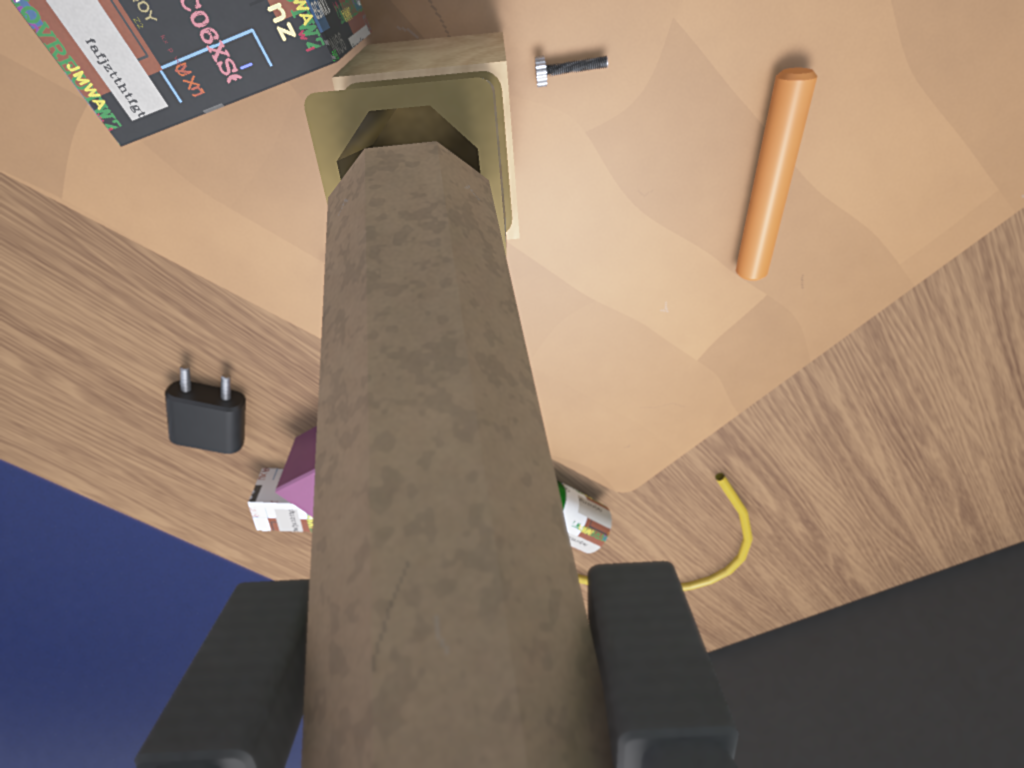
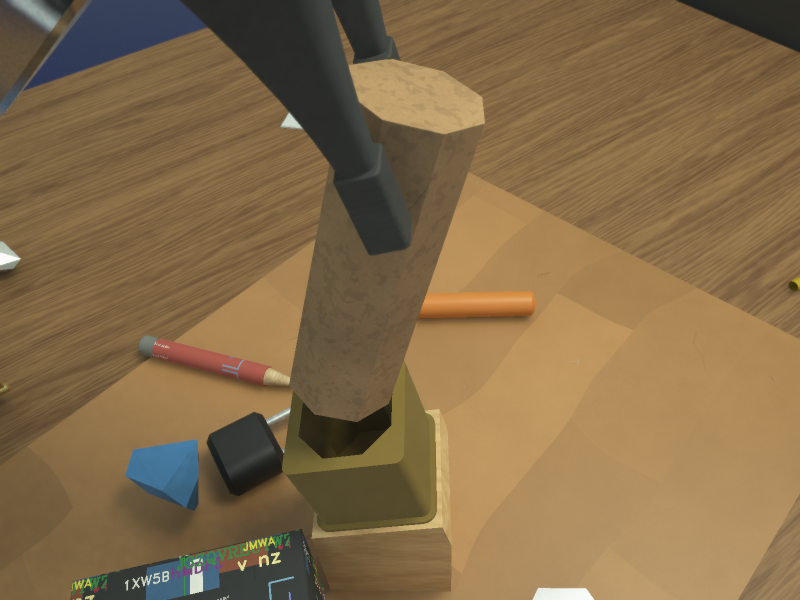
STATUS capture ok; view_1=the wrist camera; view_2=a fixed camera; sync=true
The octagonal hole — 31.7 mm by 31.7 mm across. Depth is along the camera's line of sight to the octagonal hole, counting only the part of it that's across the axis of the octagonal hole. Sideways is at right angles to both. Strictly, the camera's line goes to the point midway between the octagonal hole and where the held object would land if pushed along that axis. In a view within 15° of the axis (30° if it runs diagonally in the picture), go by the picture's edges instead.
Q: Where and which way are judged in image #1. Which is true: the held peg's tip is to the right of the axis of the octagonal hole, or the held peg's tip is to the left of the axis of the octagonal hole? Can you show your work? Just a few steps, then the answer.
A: Tip at [414, 216], octagonal hole at [412, 186]
Gap along the axis ≈ 16.3 mm
Pushed straight in, it lands at [424, 201]
Its miss has a component of 11.3 px to the right
Scale that way ≈ 4.37 px/mm
Offset = 11.3 / 4.37 = 2.6 mm
=> right
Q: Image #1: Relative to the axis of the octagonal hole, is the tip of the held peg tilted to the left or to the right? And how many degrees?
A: left, 8°
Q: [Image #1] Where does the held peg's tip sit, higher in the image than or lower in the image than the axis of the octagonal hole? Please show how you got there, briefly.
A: Tip at [414, 216], octagonal hole at [412, 186]
Gap along the axis ≈ 16.3 mm
Pushed straight in, it lands at [424, 201]
Its miss has a component of 15.5 px toward the bottom of the picture
Scale that way ≈ 4.58 px/mm
Offset = 15.5 / 4.58 = 3.4 mm
=> lower
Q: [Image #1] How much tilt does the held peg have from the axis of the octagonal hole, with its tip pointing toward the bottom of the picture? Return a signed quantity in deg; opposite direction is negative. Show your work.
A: Tip at [414, 216]
50 mm back along its center line: [434, 424]
If it were straight, that would be at [358, 300]
The difference has a component of 142.3 px toward the bottom of the picture
At about 6.45 px/mm, that's 142.3 / 6.45 = 22.1 mm
Its rear end leans asin(22.1 / 50) = 26° that way, so its tip points toward the top of the picture
=> -26
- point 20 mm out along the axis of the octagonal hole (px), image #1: [397, 202]
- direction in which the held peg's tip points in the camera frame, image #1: [-0.16, -0.82, 0.56]
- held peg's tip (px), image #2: [341, 378]
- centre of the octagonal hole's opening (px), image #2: [345, 413]
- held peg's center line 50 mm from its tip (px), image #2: [372, 258]
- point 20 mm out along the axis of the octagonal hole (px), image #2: [326, 379]
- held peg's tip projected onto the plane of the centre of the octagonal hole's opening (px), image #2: [356, 406]
